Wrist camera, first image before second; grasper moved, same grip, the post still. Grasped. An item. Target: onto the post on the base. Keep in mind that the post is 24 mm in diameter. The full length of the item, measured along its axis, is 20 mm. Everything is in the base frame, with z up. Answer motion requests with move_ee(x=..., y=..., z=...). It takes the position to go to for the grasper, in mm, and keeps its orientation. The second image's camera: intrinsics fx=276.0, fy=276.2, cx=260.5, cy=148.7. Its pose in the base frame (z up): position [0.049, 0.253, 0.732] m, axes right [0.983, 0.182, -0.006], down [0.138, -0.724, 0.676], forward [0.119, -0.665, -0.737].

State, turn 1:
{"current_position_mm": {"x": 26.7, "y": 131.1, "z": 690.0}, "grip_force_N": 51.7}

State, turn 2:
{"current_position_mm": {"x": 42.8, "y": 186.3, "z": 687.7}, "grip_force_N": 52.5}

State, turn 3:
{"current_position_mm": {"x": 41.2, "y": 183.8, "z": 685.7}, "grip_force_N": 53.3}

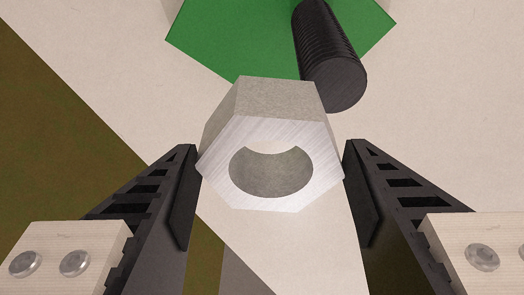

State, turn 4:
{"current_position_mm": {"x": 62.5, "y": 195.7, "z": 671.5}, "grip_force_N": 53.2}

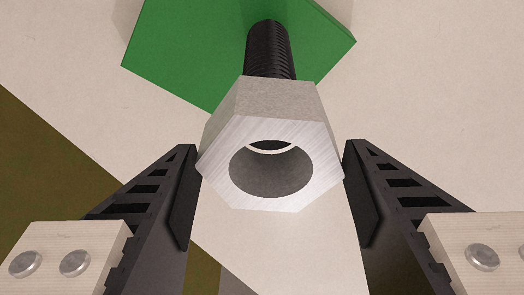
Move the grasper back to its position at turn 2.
move_ee(x=42.8, y=186.3, z=687.7)
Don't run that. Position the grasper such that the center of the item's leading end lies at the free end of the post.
move_ee(x=62.5, y=195.9, z=671.1)
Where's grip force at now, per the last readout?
53.2 N
